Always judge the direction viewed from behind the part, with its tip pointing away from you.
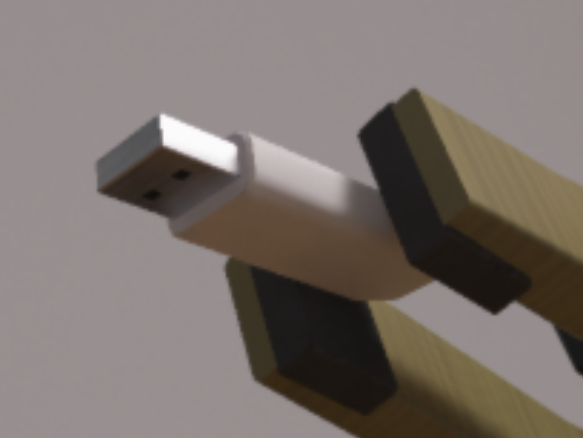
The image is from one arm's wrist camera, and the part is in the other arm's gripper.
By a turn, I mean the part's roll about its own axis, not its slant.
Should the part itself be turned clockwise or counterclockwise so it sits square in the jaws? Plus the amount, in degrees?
Clockwise, 16 degrees
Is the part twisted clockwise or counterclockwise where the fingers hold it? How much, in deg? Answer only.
Counterclockwise, 16 degrees
